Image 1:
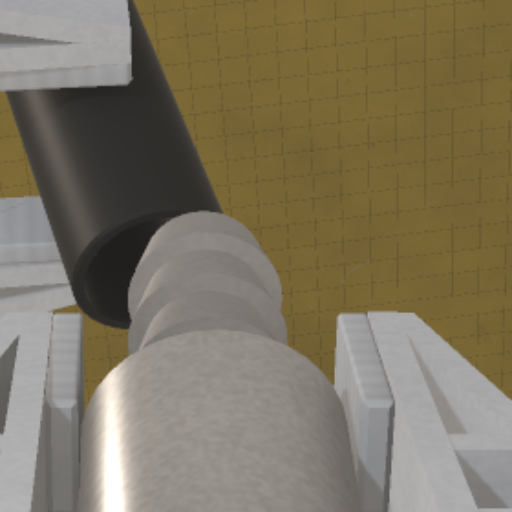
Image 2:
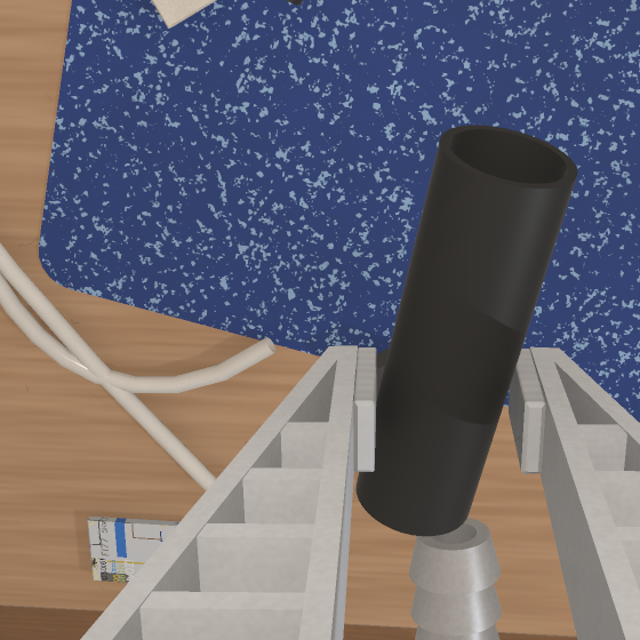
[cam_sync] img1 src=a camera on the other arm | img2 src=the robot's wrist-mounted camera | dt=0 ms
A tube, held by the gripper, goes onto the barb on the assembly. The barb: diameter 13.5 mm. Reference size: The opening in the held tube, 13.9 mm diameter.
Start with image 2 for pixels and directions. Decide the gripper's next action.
Tilt the tube's rear end 14.5° to the left and 14.4° further from the camera, pivoting on its leading end. Shift the tube 5.6 mm to the right and 4.4 mm further from the camera. Then guide it straight on.
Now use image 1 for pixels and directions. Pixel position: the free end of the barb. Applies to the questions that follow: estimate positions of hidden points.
(202, 262)
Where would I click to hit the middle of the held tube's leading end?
(155, 271)
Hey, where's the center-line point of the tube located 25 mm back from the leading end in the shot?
(92, 105)
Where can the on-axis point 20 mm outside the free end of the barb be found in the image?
(196, 158)
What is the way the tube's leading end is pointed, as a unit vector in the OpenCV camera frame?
[0.25, 0.73, -0.63]
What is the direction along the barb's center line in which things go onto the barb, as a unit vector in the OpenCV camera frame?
[0.00, 0.57, -0.82]
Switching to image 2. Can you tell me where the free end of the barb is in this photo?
(453, 532)
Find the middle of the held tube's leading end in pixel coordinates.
(412, 497)
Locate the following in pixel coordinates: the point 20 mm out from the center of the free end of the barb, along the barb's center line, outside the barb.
(449, 404)
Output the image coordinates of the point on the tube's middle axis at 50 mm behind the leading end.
(504, 171)
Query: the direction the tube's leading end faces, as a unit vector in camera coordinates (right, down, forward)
[-0.19, 0.80, 0.56]
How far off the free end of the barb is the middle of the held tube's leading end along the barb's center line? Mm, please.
7.9 mm
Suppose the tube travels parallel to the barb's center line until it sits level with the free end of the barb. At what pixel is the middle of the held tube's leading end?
(414, 548)
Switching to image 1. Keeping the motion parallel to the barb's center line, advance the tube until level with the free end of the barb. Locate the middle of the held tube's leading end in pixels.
(156, 316)
